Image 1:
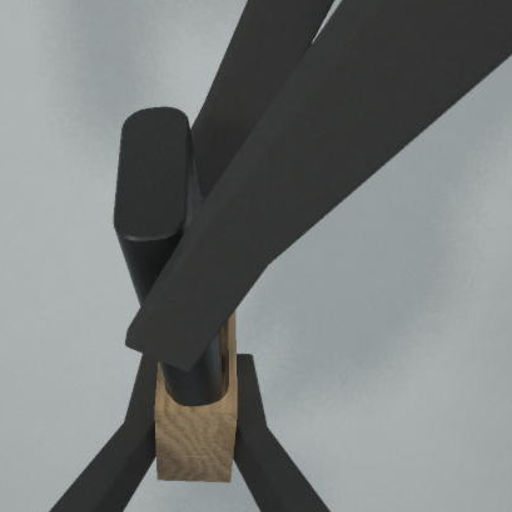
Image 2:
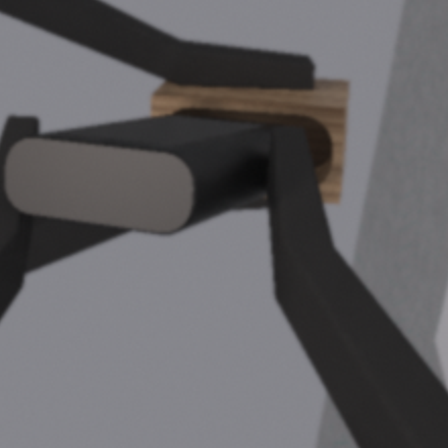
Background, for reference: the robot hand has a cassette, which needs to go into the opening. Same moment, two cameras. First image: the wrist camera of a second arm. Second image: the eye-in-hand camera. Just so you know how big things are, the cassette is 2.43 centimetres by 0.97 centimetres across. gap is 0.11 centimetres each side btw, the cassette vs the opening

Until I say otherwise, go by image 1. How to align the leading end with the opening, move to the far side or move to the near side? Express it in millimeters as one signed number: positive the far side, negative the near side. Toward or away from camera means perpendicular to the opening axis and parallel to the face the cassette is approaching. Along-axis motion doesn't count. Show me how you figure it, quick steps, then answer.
Image 1: leading end at [195, 348], opening at [197, 350]
Image 2: leading end at [226, 150], opening at [244, 149]
Let g be the gap along the axis, d the offset away from image 1's camera, and s the offset to the right in image 1
s ≈ -0.4 mm
In image 1 it looks 0.3 mm out along the axis: 0.66 g + 0.75 d = 0.3
In image 2 it looks -2.4 mm across the axis (right is positive): 0.93 d + 0.38 s = -2.4
Solving: g = 3.2 mm, d = -2.4 mm
Answer: +2.4
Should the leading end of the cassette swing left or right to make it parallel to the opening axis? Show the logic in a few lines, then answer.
Leading end at [195, 348]
30 mm back along its center line: [172, 251]
If it were straight, that would be at [199, 224]
The difference has a component of 25.6 px left
At about 6.38 px/mm, that's 25.6 / 6.38 = 4.0 mm
Its back end leans asin(4.0 / 30) = 8° that way, so its leading end points right
Answer: left
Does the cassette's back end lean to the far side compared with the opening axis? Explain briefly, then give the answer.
If it were straight, the cassette would be seen about 42° from end-on
It's seen about 31° from end-on
Its back end leans 42 - 31 = 11° to the near side, so its leading end points to the far side
Answer: no
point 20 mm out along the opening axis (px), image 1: [200, 274]
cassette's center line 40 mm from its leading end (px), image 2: [124, 176]
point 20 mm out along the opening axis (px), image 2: [228, 182]
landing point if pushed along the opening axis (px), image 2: [228, 145]
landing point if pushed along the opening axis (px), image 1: [195, 359]
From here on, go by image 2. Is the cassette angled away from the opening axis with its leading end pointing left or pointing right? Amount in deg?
right, 11°
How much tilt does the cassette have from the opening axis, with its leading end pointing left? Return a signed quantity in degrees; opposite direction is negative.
-11
